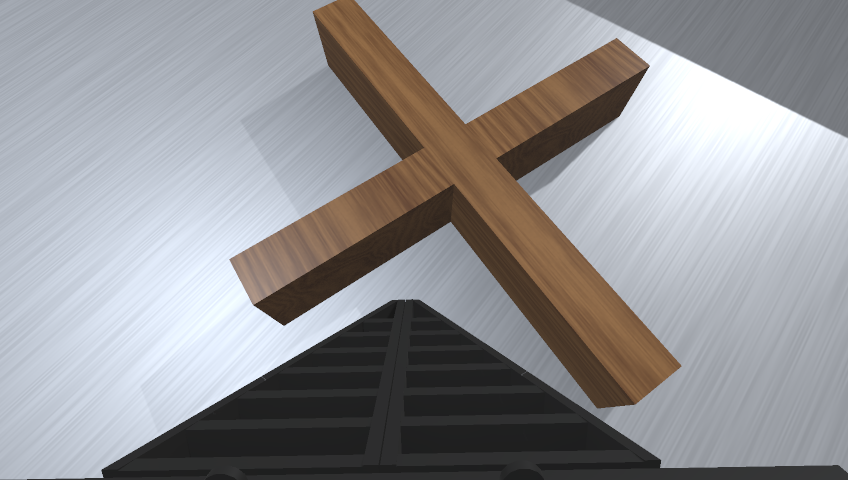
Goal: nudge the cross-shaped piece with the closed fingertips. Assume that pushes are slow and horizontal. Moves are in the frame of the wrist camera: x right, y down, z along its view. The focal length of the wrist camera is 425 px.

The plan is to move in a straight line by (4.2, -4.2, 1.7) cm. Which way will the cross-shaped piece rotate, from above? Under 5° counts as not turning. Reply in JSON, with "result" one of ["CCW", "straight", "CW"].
{"result": "CCW"}

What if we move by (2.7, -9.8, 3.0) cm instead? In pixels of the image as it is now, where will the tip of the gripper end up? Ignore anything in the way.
(484, 25)
